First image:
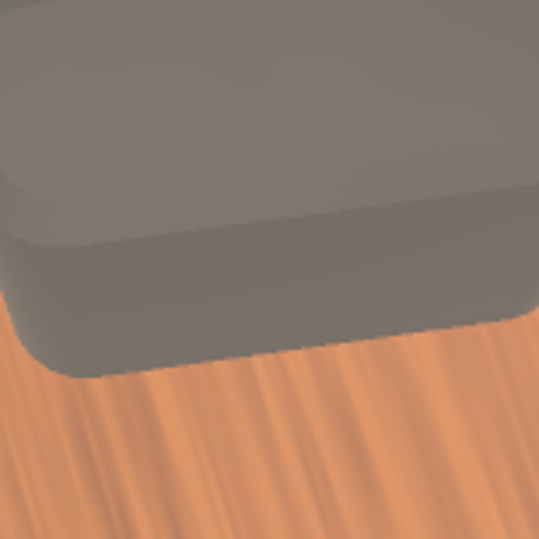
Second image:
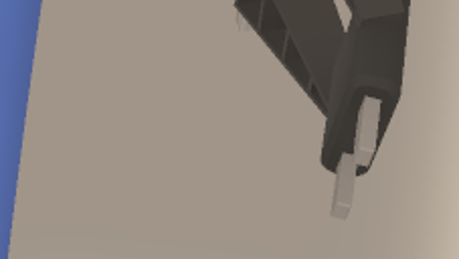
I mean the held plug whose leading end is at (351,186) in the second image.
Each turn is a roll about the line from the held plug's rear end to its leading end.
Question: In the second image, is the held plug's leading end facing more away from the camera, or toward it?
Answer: Toward
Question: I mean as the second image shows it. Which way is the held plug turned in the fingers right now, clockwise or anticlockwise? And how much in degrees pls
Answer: Clockwise, 4°
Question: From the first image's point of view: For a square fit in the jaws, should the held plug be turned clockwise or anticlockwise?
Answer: Clockwise
